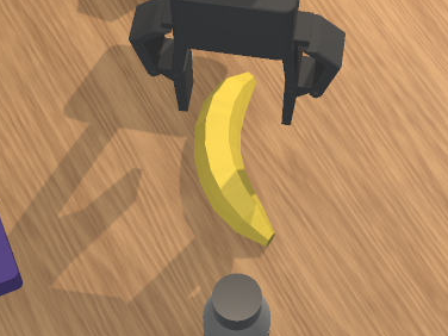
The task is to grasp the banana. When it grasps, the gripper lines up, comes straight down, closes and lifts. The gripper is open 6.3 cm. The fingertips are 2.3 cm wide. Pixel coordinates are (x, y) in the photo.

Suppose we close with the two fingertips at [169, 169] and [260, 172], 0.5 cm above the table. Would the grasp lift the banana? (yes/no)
yes
